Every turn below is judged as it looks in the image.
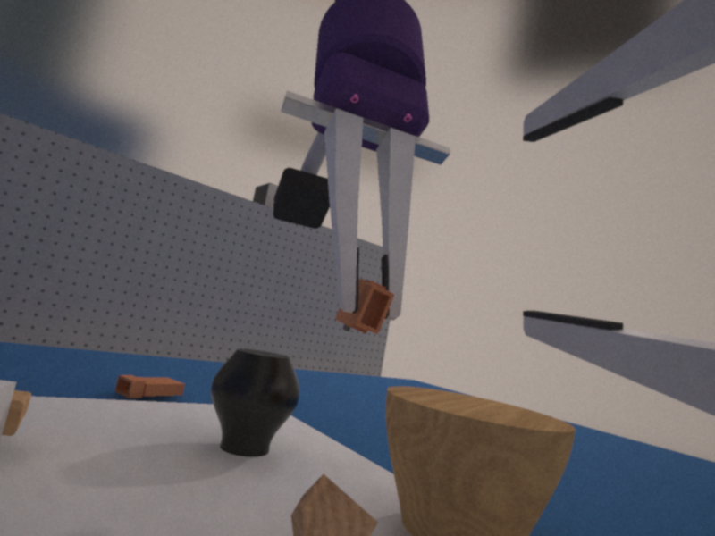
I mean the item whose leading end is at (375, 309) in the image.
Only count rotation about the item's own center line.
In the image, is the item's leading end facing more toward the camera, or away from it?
Toward

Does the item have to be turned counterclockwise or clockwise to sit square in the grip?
Counterclockwise

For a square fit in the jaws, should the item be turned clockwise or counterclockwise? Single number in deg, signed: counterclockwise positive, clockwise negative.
12
